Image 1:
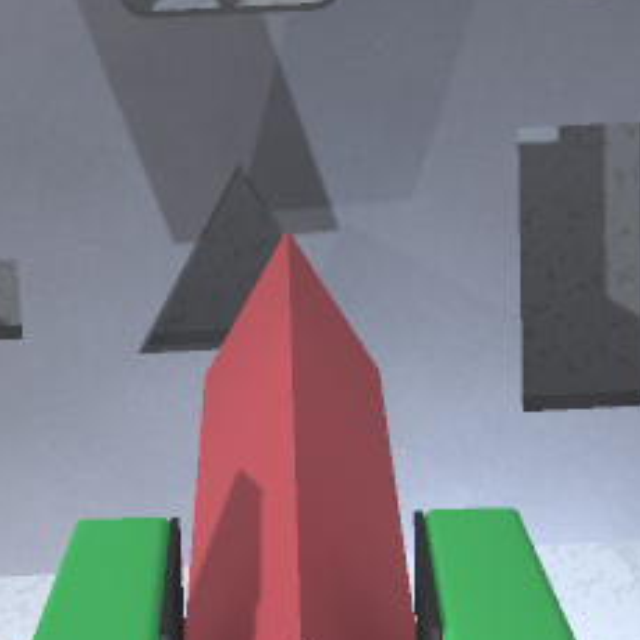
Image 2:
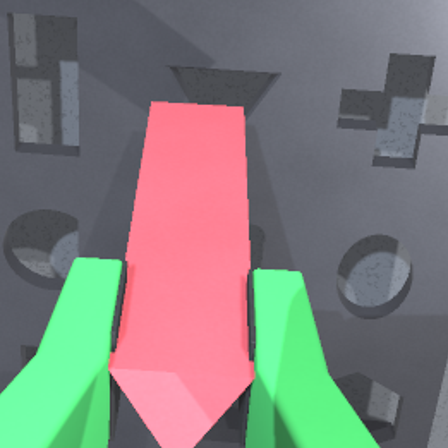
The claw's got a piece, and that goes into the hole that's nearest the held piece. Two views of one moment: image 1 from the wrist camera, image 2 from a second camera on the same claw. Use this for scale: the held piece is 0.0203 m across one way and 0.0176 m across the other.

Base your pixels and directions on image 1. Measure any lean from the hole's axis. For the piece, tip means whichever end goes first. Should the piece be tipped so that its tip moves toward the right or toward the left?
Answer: Its tip should move toward the left.

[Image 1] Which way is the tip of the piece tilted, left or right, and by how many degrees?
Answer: Right, 3 degrees

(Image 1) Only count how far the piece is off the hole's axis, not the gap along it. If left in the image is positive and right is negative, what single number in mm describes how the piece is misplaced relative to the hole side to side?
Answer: -4.7 mm

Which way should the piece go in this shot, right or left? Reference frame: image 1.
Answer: It should go left.

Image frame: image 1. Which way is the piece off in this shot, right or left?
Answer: It's off to the right.

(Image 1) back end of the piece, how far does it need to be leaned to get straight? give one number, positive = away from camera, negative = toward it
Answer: -2°
